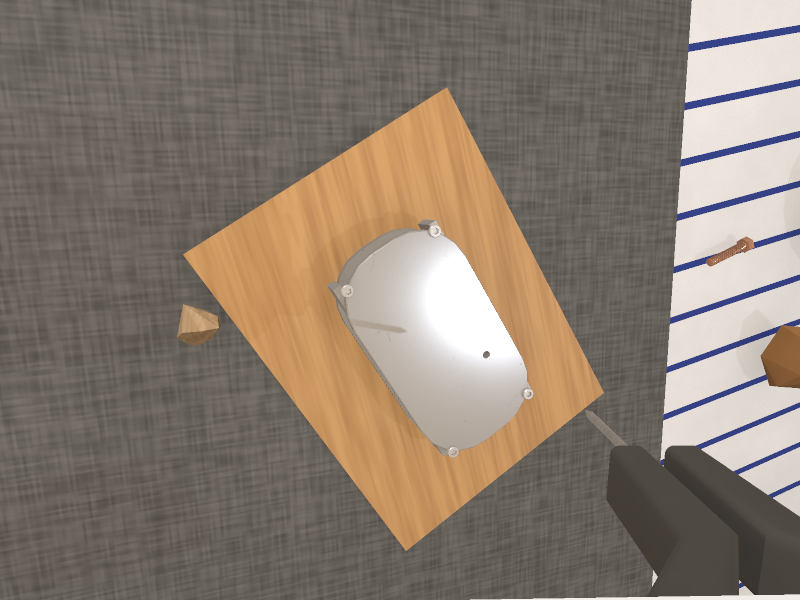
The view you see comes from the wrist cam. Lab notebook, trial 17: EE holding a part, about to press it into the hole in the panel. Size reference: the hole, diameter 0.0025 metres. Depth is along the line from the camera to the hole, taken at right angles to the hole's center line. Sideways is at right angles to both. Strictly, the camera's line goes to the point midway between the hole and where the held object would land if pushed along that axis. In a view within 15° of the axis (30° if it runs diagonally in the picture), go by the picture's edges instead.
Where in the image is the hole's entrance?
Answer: (486, 354)

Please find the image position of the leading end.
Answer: (585, 410)

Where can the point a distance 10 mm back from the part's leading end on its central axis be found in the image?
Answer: (601, 425)

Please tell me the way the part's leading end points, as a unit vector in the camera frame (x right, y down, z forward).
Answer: [-0.04, -0.17, 0.98]

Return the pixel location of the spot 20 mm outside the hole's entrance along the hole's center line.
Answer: (514, 370)

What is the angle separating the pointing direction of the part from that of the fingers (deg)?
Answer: 0.0°

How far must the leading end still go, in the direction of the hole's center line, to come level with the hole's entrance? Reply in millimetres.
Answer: 56.9 mm

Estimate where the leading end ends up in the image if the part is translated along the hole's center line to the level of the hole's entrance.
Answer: (486, 354)

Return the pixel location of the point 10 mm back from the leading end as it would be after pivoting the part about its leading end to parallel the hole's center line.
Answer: (611, 425)

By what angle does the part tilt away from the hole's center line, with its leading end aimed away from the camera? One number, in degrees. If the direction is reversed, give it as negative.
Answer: 13.5

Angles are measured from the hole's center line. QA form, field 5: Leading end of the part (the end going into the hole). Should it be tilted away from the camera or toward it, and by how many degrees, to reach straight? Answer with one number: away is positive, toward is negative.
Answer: -13.5°

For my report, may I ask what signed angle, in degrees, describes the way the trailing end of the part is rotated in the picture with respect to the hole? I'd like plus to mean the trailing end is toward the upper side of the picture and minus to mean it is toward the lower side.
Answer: -7.9°

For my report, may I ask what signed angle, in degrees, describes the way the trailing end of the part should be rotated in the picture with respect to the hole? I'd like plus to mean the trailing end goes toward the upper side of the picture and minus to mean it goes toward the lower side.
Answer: +7.9°
